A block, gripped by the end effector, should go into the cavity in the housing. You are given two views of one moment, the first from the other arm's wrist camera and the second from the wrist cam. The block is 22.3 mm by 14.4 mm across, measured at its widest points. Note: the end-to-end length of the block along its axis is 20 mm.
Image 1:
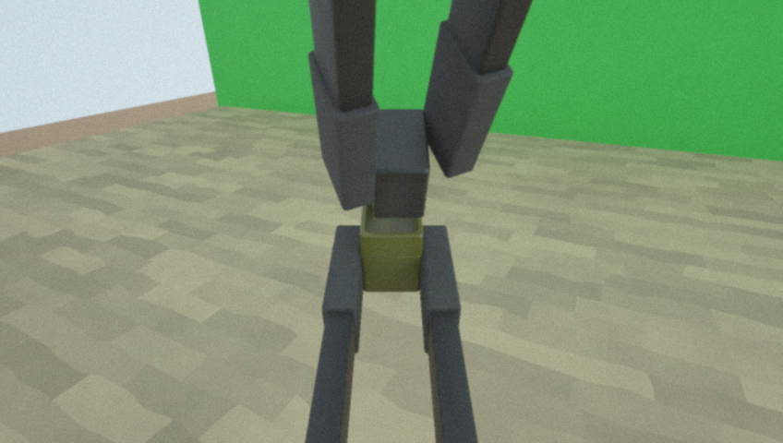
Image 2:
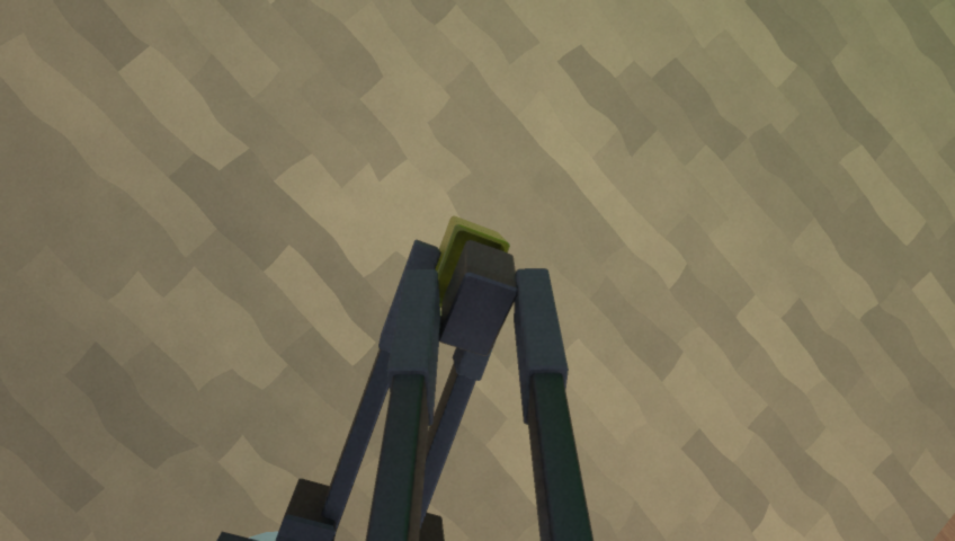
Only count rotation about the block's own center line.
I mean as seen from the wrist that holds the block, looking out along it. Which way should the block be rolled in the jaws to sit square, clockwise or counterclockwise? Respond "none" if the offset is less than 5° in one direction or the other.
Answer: Counterclockwise
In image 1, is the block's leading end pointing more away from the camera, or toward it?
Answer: Away
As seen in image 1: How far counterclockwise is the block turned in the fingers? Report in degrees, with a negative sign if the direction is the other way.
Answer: -21.3
